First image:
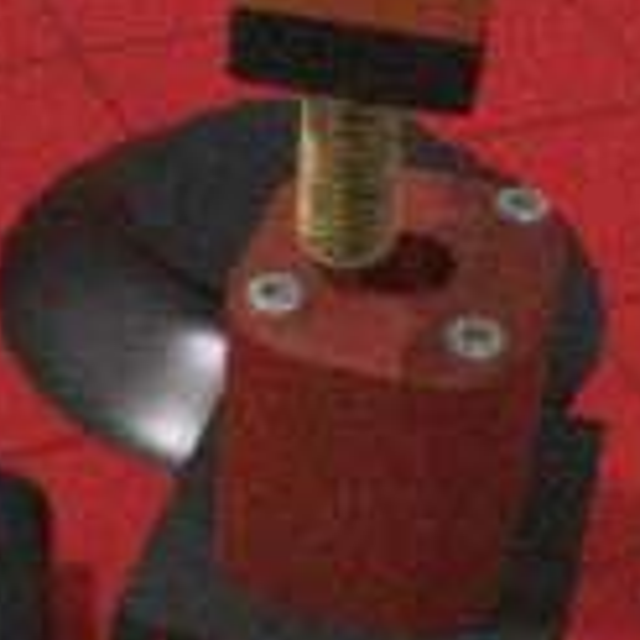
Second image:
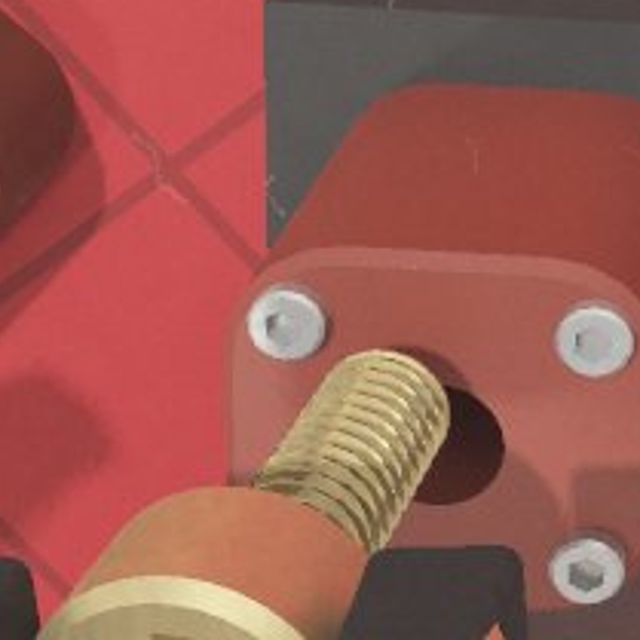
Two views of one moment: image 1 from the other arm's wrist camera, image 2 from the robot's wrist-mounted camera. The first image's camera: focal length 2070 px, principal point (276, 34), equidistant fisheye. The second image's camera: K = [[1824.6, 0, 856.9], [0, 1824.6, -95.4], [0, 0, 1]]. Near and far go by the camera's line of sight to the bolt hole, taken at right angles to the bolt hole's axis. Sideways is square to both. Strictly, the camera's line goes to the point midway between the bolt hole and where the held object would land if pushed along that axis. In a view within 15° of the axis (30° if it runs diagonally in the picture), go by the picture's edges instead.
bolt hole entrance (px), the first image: (404, 262)
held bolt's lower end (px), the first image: (346, 235)
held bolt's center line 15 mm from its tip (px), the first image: (354, 114)
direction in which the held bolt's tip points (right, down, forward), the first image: [-0.03, 0.80, 0.60]
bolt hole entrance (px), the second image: (436, 445)
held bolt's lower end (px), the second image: (387, 406)
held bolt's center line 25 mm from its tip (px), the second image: (247, 625)
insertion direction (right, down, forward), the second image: [-0.01, -0.26, 0.96]
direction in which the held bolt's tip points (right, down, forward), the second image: [0.09, -0.26, 0.96]
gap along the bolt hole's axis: 0.39 cm
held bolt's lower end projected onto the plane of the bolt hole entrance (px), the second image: (399, 379)
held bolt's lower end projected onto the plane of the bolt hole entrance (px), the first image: (344, 267)
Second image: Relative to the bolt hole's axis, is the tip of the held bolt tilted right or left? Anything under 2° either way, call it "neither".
right
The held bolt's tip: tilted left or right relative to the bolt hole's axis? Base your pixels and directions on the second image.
right
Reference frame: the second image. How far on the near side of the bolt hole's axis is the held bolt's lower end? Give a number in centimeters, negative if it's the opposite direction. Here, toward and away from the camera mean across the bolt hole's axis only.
0.42
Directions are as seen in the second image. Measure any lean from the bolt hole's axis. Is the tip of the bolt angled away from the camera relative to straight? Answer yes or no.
no
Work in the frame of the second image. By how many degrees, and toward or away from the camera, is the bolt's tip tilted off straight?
2.3 degrees, toward the camera.
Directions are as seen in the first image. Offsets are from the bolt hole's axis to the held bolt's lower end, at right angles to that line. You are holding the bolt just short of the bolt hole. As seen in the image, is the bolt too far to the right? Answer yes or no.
No
